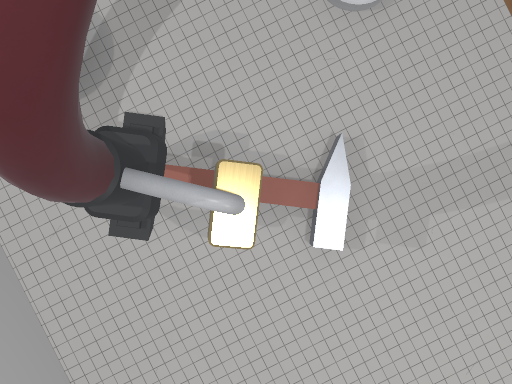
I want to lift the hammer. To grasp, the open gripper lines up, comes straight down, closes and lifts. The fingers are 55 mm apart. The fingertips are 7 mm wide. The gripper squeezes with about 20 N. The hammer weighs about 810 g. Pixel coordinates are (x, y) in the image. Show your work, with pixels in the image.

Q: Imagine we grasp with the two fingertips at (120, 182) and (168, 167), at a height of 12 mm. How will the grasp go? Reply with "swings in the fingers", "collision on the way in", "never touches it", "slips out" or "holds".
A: Way in: a finger hits the hammer at (167, 164).
Answer: collision on the way in
